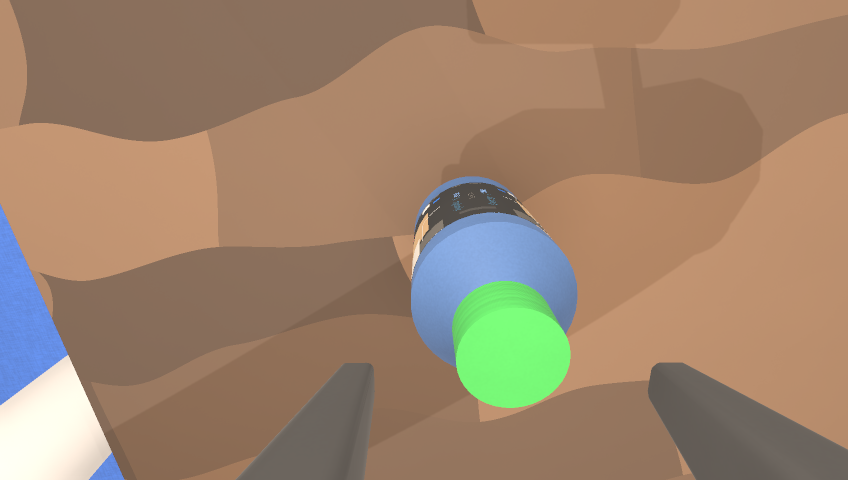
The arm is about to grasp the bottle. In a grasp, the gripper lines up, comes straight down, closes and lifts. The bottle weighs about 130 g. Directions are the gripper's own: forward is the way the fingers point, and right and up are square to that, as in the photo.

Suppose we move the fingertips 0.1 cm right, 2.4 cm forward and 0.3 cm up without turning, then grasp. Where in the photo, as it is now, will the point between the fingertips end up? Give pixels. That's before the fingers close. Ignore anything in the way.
[501, 323]

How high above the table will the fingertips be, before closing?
8.7 cm

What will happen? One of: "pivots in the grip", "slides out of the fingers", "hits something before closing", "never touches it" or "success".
success
